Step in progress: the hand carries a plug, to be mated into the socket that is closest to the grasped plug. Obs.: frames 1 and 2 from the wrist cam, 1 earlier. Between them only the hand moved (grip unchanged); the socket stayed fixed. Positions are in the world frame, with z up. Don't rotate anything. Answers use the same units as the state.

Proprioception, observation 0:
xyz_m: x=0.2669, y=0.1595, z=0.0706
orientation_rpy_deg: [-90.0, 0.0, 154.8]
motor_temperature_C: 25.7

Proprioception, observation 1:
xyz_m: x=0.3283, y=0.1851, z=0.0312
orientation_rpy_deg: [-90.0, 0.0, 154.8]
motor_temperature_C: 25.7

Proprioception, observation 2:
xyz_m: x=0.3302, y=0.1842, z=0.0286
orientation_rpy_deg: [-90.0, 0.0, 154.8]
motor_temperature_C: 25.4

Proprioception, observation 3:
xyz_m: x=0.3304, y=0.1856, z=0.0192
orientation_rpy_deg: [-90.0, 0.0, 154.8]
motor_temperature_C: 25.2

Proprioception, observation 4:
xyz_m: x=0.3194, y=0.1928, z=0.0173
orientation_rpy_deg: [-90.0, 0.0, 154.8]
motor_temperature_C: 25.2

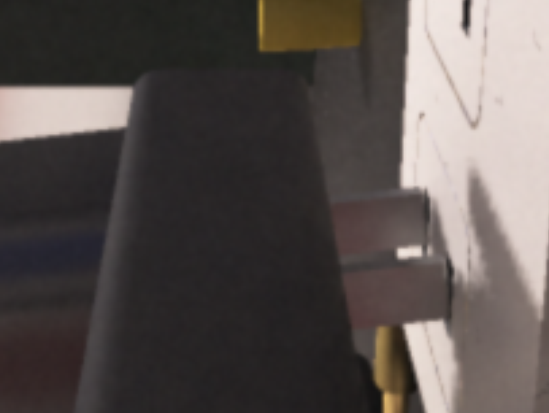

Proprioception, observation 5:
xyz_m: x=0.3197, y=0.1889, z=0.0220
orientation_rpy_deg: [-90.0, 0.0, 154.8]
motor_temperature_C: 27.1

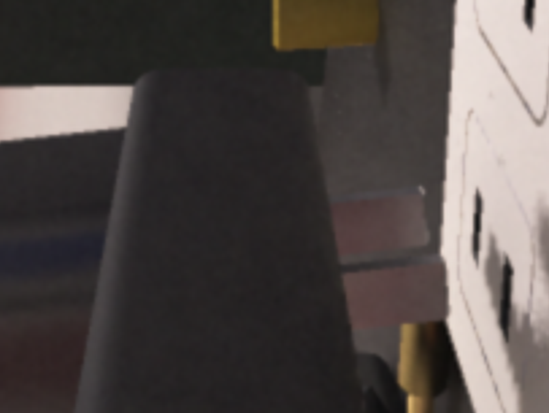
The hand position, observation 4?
x=0.3194, y=0.1928, z=0.0173

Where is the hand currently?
x=0.3197, y=0.1889, z=0.0220
